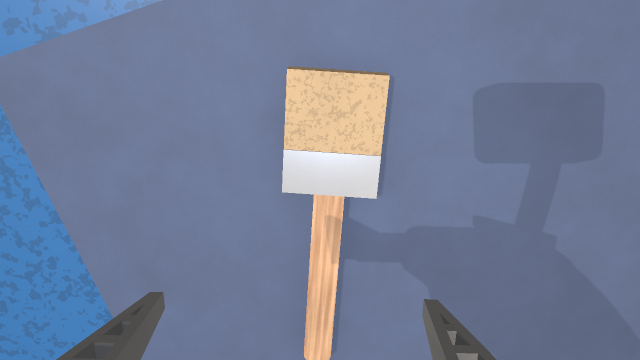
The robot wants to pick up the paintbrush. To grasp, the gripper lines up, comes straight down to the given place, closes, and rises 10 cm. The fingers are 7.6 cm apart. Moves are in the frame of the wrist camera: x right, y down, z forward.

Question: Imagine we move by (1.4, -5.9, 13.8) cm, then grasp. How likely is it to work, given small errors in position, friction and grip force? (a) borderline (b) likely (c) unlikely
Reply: b
